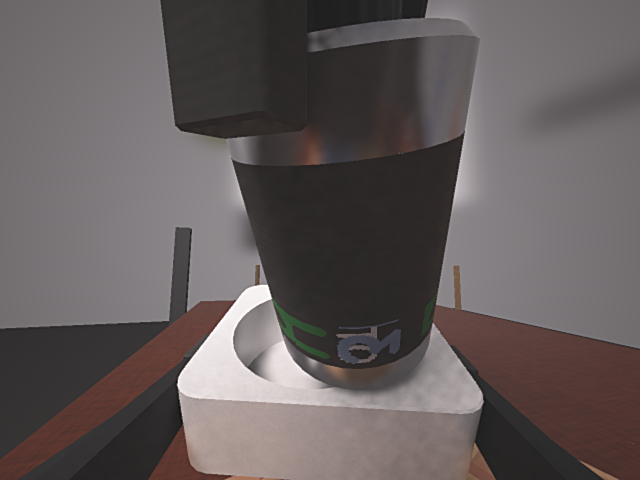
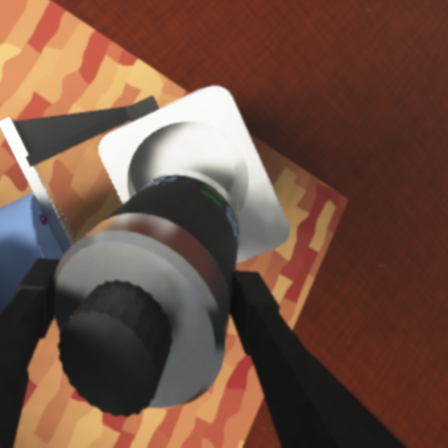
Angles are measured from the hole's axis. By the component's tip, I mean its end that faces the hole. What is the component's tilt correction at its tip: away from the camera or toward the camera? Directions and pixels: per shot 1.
The tip needs 17° toward the camera.
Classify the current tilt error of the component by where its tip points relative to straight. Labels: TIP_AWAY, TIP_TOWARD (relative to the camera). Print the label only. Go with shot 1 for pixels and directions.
TIP_AWAY
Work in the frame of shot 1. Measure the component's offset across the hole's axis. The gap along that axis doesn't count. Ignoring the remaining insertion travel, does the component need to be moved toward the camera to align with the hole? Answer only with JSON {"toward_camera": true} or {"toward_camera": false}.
{"toward_camera": false}
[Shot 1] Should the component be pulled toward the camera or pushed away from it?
pushed
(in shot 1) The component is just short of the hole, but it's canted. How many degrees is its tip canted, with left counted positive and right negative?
-6°
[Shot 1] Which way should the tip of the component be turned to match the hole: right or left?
Left
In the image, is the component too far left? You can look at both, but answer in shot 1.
No
